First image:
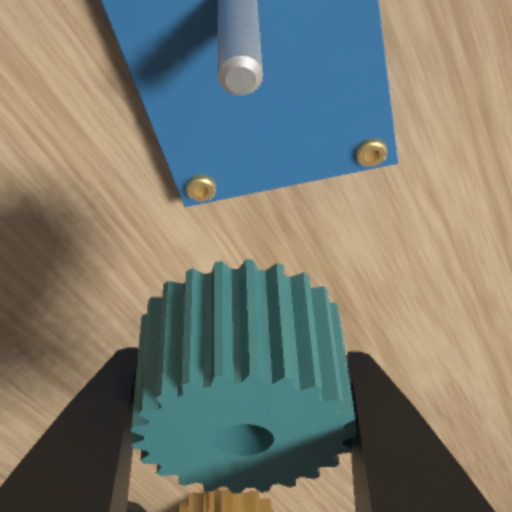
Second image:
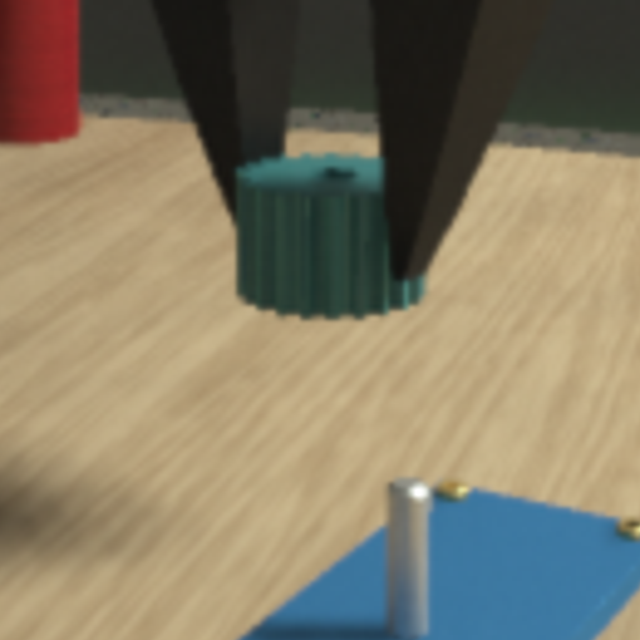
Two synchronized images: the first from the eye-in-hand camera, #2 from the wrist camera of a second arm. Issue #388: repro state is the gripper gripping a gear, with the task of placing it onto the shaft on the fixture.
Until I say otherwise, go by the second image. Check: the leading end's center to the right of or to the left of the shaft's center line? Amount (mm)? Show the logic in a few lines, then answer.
Leading end at (331, 291), shaft at (408, 482)
Gap along the axis ≈ 35.8 mm
Pushed straight on, it lands at (330, 513)
Its miss has a component of 77.4 px left
Scale that way ≈ 6.32 px/mm
Offset = 77.4 / 6.32 = 12.2 mm
Final answer: Left, 12.2 mm
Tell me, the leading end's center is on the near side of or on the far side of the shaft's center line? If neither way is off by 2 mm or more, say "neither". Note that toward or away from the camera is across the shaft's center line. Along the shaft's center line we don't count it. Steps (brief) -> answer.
The second image: leading end at (331, 291), shaft at (408, 482)
The first image: leading end at (241, 329), shaft at (240, 80)
Let g be the gap along the axis, d the offset away from the second image's camera, and s the offset to the right in the second image
s ≈ -12.3 mm
In the second image it looks 27.9 mm out along the axis: 0.92 g + 0.39 d + 0.01 s = 27.9
In the first image it looks 33.9 mm out along the axis: 0.54 g - 0.65 d - 0.54 s = 33.9
Solving: g = 35.7 mm, d = -12.3 mm
Final answer: Near side
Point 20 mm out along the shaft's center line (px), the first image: (243, 160)
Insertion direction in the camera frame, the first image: [-0.02, -0.73, 0.69]
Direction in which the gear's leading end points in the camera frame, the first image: [-0.02, -0.73, 0.69]
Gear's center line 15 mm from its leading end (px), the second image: (332, 192)
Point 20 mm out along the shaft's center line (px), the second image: (410, 365)
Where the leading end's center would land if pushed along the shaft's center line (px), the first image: (236, 168)
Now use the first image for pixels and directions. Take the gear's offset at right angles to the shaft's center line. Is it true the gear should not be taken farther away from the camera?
Yes
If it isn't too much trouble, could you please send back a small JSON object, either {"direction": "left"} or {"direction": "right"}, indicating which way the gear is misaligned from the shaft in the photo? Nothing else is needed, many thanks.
{"direction": "left"}
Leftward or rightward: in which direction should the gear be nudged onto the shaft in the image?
Rightward
